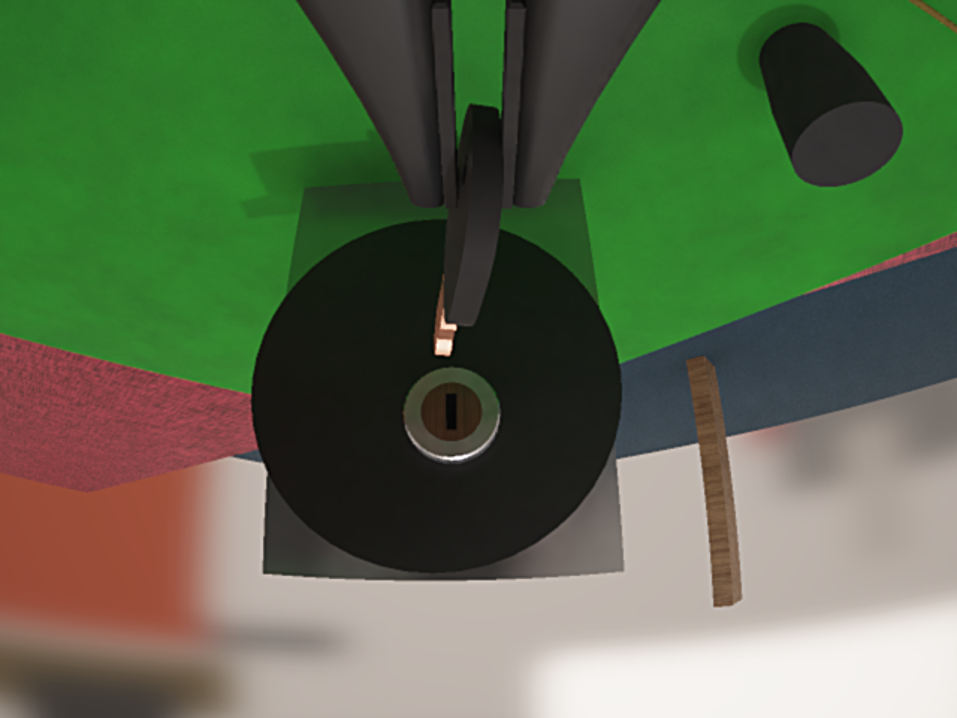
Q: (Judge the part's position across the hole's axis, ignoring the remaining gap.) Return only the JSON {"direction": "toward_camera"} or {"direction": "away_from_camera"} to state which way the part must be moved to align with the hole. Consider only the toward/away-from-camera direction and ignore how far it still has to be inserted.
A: {"direction": "toward_camera"}
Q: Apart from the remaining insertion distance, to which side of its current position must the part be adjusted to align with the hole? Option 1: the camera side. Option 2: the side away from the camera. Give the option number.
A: 1
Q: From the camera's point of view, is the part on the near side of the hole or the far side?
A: The far side.
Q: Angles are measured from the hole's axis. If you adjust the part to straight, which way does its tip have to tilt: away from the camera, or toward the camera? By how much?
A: Away from the camera, 6.2 degrees
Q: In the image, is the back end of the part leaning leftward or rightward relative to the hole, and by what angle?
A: Rightward, 10.9°
